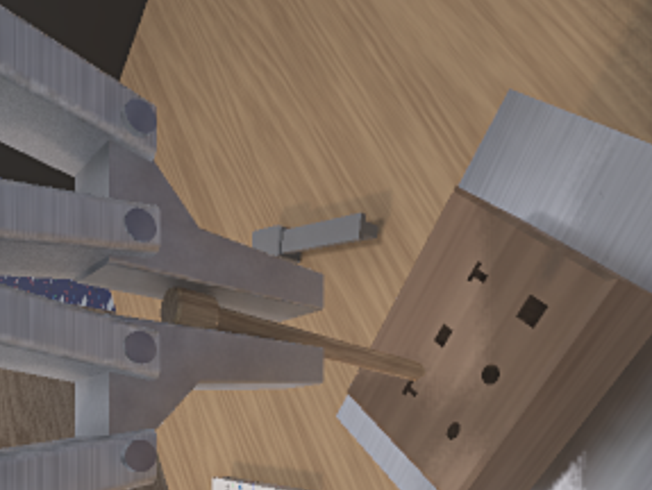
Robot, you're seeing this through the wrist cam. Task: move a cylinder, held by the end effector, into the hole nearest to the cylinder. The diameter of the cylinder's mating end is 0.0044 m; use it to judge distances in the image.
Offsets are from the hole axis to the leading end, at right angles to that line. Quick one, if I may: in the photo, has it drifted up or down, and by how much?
Down, 2.2 mm
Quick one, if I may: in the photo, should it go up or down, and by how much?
Up, 2.2 mm
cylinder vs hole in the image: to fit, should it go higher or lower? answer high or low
high
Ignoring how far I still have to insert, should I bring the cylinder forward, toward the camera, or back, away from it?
I should bring it forward.
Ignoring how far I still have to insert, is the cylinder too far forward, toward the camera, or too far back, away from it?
It's too far back.
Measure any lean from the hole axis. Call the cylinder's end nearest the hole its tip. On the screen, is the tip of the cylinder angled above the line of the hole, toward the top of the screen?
No
